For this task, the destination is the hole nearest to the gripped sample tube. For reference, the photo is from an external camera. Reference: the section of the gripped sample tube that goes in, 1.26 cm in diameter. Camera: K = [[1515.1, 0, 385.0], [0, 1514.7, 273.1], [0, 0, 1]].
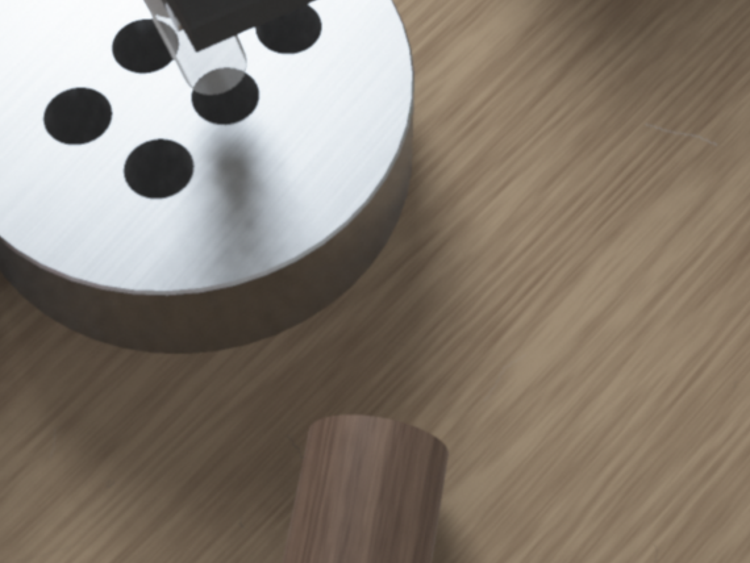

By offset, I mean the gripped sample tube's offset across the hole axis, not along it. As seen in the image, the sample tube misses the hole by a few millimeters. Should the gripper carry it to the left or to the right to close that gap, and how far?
To the right, 0.9 mm
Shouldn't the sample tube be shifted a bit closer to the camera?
Yes
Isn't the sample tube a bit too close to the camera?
No
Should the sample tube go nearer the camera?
Yes
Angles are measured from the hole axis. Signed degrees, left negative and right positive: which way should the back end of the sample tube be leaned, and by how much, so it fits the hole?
+9°
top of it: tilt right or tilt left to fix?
right
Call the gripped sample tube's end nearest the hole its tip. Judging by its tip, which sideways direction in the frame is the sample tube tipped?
Right
